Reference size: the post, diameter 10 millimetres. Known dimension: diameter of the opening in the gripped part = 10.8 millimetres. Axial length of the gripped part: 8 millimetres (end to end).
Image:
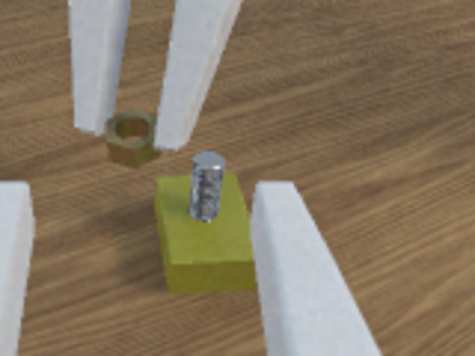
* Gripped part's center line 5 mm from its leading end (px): x=133, y=137
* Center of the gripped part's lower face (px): x=134, y=148

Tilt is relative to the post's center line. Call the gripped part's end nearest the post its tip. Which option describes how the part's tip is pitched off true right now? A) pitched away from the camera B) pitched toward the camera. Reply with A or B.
A
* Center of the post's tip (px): x=208, y=159
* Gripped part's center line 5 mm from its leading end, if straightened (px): x=134, y=135
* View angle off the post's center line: 54 deg
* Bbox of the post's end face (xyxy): [193, 150, 224, 168]

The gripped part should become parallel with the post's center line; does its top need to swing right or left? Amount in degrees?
3 deg right
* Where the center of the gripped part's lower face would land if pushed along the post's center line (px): x=133, y=156
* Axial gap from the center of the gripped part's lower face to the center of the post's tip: 3 mm
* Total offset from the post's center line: 23 mm
